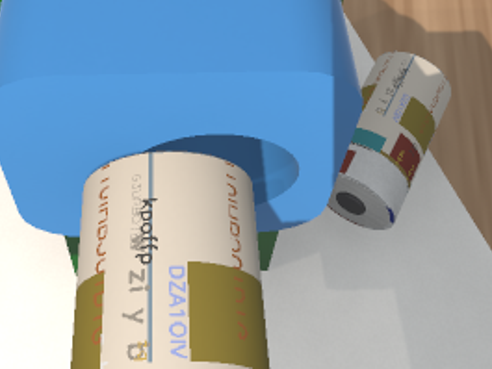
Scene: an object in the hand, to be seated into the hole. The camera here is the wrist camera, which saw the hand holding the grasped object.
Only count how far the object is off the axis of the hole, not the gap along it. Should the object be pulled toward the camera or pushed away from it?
pulled

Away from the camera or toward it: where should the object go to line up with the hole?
Toward it

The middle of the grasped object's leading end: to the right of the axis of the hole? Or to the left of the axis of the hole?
Left

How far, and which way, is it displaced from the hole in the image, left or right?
6.7 mm left

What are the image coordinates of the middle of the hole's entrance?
(211, 176)

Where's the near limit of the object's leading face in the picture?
(164, 149)

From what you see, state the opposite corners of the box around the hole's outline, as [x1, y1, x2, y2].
[123, 134, 299, 212]

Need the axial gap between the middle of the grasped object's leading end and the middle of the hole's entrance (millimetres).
0.2

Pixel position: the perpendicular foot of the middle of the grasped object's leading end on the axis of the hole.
(211, 177)

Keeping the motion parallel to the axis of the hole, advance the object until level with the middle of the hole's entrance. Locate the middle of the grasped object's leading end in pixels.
(168, 187)

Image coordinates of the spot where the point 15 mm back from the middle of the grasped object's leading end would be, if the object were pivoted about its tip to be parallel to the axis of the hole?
(169, 291)
